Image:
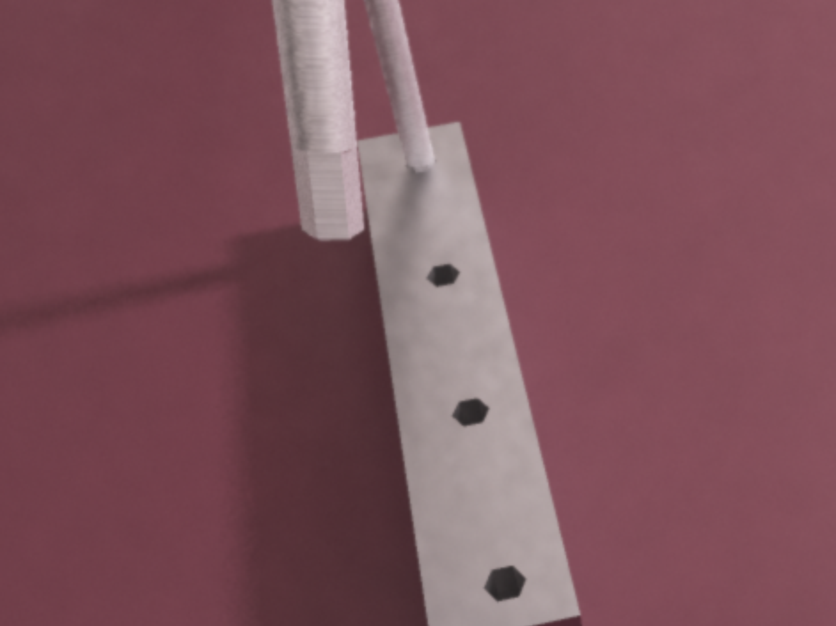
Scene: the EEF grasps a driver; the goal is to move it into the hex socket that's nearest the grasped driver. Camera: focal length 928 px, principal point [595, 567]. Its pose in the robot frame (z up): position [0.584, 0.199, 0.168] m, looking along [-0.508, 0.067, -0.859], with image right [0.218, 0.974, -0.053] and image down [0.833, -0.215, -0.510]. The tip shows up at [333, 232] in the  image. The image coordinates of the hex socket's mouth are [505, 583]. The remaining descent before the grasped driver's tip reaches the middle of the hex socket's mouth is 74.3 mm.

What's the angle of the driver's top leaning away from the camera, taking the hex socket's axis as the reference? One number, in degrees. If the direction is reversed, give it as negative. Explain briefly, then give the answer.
If it were straight, the driver would be seen about 53° from end-on
It's seen about 71° from end-on
Its top leans 71 - 53 = 18° away from the camera, so its tip points towards the camera
So: +18

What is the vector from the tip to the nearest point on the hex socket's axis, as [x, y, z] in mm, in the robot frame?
[8.6, 9.1, 0.0]

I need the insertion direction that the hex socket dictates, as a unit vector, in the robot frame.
[0.00, 0.00, -1.00]

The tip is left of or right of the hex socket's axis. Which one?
left

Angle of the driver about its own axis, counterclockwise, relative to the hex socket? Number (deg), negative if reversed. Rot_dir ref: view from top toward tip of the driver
0

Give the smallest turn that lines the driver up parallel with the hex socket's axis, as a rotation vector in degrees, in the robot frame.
[11, 19, 0]

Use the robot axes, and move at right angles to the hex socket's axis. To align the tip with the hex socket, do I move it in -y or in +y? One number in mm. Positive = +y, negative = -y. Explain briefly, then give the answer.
Move right ≈ 8.1 mm, along [-0.11, 0.99, 0.00]
Move away from the camera ≈ -9.6 mm, along [-0.99, -0.11, 0.00]
y: 8.1 × 0.99 + -9.6 × -0.11 = 9.1 mm
So: +9.1

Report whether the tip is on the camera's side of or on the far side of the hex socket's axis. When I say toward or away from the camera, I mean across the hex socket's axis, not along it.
far side

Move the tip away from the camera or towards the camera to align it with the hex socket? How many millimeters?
towards, 9.6 mm

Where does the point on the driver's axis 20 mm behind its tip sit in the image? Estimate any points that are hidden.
[313, 44]

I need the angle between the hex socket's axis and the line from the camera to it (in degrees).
31°

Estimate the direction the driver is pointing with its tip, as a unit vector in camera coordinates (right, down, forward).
[-0.07, 0.78, 0.62]

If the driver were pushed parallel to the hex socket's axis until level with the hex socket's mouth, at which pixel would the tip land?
[449, 555]
